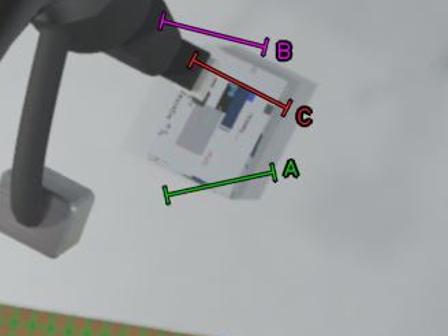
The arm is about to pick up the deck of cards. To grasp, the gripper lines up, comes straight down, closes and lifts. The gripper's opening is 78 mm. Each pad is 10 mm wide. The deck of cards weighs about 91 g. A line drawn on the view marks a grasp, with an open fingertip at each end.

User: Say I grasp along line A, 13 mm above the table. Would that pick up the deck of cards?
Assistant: No
